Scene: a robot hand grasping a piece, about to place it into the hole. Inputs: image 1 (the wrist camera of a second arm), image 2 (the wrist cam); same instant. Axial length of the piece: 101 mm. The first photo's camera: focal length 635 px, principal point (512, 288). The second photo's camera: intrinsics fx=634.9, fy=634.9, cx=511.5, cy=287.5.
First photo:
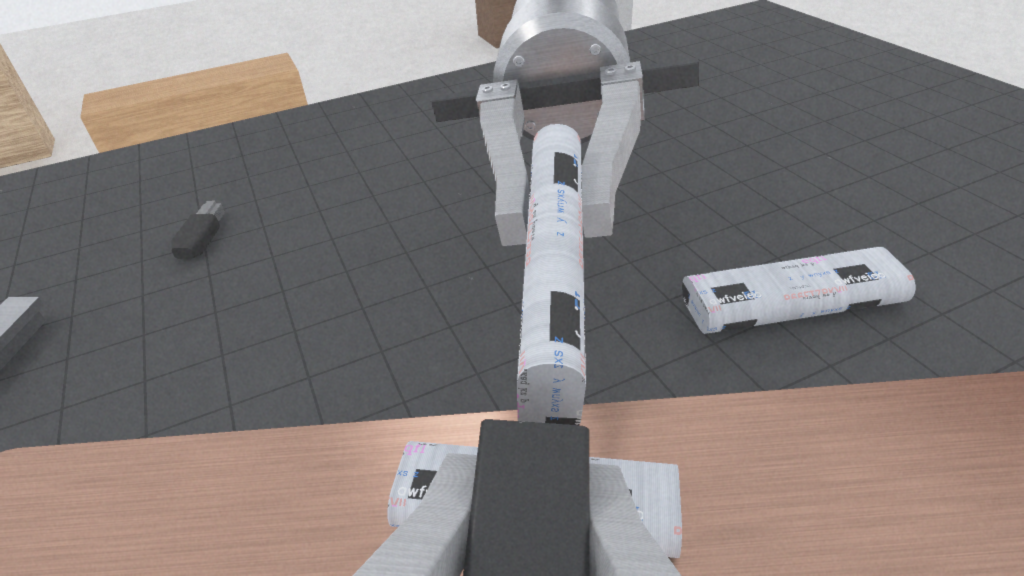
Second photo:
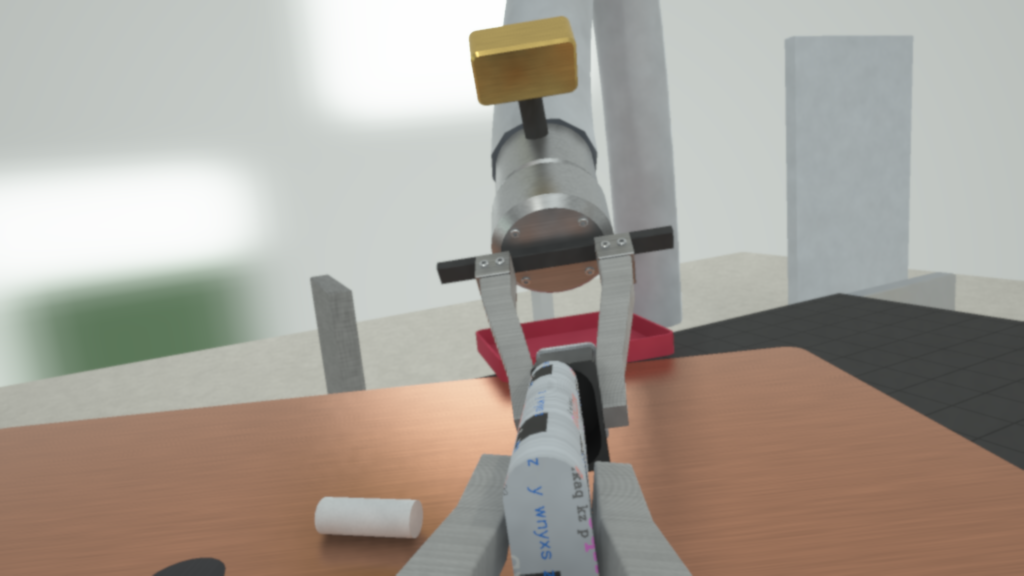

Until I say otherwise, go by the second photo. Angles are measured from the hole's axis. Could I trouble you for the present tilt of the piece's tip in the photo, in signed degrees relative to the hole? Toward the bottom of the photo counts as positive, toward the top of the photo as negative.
-4°
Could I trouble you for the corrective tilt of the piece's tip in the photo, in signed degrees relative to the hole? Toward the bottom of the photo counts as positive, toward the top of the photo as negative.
+4°
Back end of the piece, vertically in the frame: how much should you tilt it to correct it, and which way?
4°, up
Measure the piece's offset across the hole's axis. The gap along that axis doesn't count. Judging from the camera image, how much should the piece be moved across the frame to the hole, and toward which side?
5 mm toward the right
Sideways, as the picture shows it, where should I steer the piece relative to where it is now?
Further right
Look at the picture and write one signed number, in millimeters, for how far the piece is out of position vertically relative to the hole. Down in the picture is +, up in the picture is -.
-7 mm
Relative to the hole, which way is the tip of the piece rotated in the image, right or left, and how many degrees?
Left, 2 degrees
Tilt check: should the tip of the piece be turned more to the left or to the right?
right
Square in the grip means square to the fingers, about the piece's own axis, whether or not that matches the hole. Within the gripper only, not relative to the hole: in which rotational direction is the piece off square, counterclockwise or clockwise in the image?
Counterclockwise
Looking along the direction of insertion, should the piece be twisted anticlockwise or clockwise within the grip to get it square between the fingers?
clockwise
